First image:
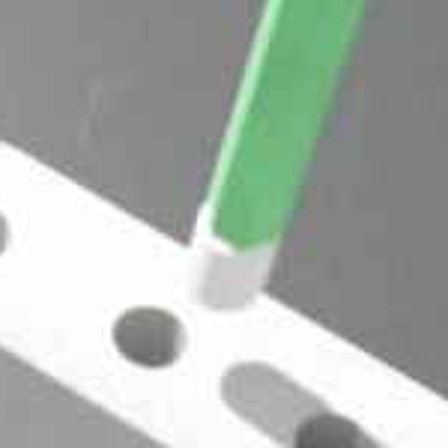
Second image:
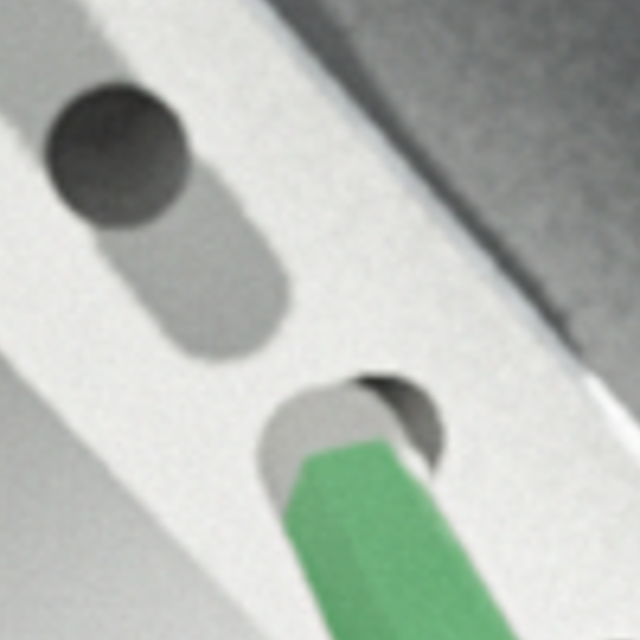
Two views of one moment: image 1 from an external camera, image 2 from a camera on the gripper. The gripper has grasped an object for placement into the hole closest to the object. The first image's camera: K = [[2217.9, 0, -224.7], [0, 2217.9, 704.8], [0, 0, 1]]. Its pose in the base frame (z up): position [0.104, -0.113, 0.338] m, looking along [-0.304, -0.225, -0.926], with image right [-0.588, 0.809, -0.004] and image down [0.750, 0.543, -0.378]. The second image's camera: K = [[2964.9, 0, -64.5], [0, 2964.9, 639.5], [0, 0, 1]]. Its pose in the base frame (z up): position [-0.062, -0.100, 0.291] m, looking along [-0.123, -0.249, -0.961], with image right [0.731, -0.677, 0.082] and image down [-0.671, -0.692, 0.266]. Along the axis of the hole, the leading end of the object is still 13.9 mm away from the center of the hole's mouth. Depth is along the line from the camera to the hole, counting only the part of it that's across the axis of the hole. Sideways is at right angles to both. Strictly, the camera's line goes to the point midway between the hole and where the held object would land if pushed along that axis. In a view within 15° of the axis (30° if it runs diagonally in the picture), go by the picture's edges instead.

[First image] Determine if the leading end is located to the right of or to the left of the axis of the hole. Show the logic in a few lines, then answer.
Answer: Leading end at (220, 287), hole at (150, 336)
Gap along the axis ≈ 13.9 mm
Pushed straight in, it lands at (197, 350)
Its miss has a component of 48.4 px to the right
Scale that way ≈ 7.41 px/mm
Offset = 48.4 / 7.41 = 6.5 mm
Answer: Right
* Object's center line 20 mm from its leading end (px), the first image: (255, 183)
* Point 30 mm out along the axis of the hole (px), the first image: (199, 192)
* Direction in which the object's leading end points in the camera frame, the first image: [-0.03, 0.47, 0.88]
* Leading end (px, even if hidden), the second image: (325, 449)
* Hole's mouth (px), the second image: (374, 441)
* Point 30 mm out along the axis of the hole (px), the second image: (445, 563)
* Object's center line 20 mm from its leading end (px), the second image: (373, 541)
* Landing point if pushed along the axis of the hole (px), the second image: (300, 399)
